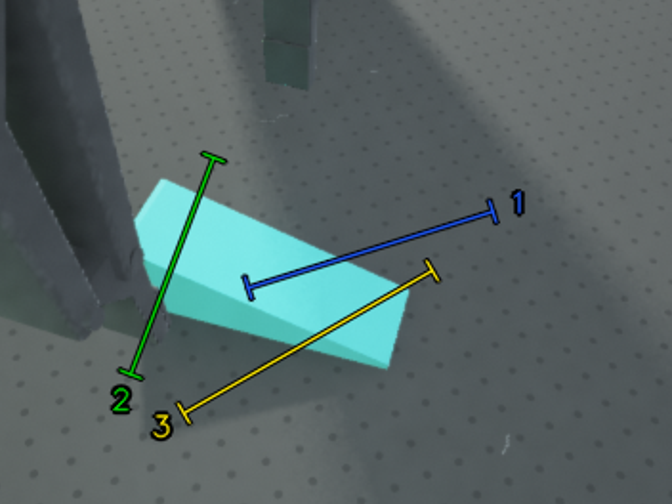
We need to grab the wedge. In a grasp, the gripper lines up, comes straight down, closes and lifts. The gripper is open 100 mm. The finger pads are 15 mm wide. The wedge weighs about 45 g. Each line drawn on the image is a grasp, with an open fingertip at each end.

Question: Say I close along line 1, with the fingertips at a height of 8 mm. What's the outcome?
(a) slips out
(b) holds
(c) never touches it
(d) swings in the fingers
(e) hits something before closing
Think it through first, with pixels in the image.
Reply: Open fingertips: [248, 287] and [492, 211]
Way in: a finger hits the wedge at [218, 251].
Answer: e
